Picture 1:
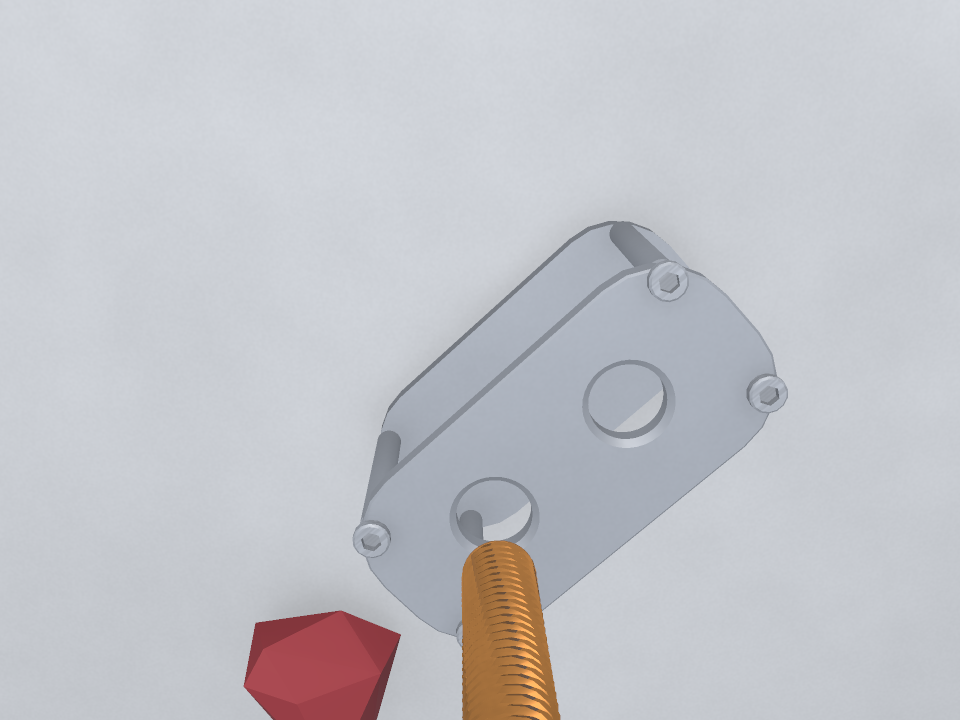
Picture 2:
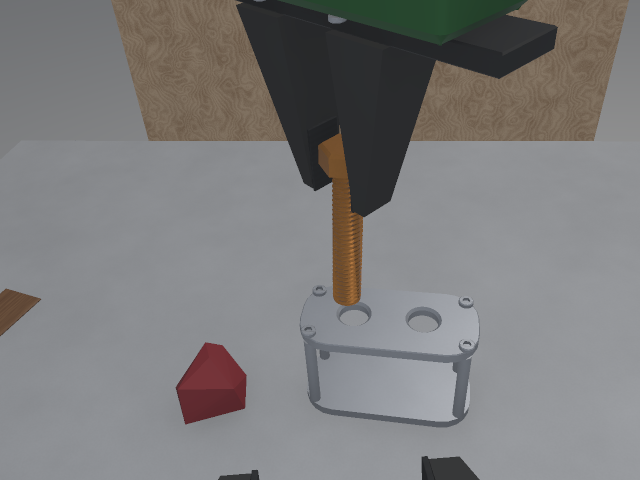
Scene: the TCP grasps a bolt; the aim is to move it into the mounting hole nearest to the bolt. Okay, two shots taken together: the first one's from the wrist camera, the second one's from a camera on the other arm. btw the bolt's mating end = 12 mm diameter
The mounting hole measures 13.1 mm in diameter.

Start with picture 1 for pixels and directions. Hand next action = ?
Tilt the bolt's rear end 3.2 deg farther from the camera, pivoting on its tip. Move the bolt 3.7 mm closer to the camera. Then slide it straight in.

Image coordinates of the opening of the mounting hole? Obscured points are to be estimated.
[494, 518]

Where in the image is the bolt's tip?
[498, 572]

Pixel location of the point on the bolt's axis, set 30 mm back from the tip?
[507, 677]

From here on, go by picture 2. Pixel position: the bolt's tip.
[346, 297]

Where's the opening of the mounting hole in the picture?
[354, 313]

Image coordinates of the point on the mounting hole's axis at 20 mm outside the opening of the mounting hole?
[352, 278]

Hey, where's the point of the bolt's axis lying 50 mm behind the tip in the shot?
[347, 194]

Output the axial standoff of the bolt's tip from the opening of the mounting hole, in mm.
12.0 mm

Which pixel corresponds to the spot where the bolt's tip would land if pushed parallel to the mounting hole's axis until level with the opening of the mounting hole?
[347, 317]

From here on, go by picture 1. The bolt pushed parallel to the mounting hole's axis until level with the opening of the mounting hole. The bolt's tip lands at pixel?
[495, 537]
